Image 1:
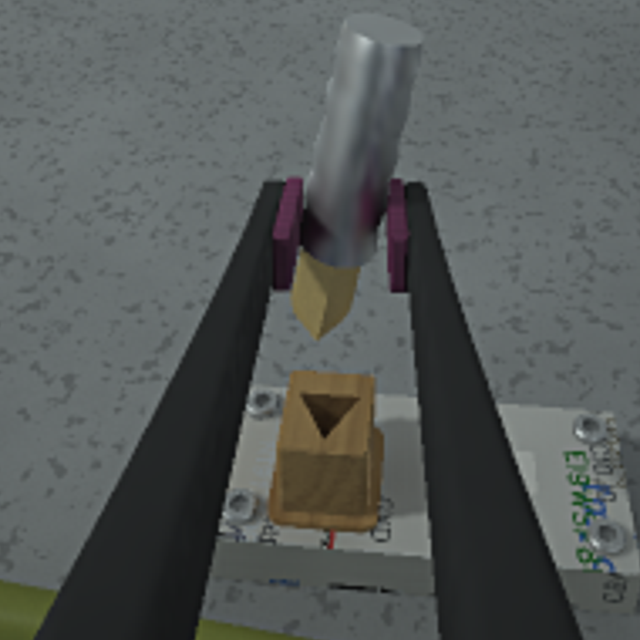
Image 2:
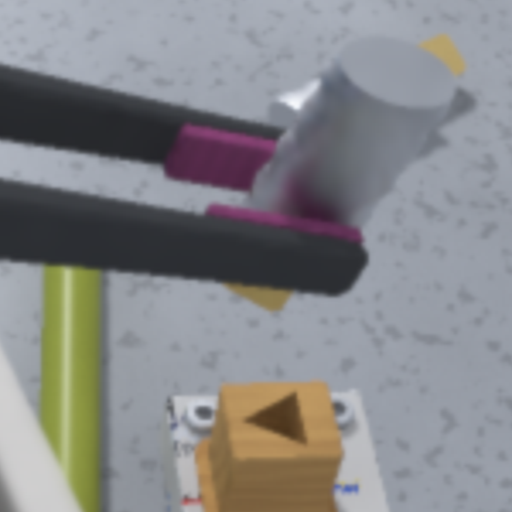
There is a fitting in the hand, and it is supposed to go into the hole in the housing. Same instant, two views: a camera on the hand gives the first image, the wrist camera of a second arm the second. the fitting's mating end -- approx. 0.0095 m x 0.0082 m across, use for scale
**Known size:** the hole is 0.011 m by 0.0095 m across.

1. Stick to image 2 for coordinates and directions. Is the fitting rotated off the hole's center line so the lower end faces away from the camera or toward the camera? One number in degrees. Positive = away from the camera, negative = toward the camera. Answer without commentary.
5.4

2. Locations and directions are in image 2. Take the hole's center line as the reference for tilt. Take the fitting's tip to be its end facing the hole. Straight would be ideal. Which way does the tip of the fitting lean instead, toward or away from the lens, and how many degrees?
Away from the lens, 5.4°

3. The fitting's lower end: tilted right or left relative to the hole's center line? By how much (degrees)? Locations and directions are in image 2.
15.8 degrees left

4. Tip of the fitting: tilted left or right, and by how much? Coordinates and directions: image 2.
Left by 15.8°

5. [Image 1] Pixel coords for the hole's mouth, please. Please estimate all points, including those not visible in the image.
(328,409)

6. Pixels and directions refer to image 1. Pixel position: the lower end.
(317,325)

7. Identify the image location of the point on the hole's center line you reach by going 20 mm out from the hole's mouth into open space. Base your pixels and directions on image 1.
(328,323)

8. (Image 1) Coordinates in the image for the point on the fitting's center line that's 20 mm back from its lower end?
(344,206)

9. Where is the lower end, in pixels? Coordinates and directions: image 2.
(251,288)

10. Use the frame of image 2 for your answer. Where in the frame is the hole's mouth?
(281,419)

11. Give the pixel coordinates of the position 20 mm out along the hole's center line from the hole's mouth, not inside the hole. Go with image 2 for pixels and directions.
(303,329)

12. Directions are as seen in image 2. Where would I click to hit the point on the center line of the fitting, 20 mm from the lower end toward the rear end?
(308,204)

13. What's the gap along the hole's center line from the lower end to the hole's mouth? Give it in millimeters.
28.0 mm

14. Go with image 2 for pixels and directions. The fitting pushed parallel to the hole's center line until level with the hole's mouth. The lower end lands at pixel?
(225,418)

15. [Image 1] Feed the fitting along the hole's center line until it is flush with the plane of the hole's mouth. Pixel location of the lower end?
(318,452)

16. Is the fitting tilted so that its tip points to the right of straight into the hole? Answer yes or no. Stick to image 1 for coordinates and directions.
no
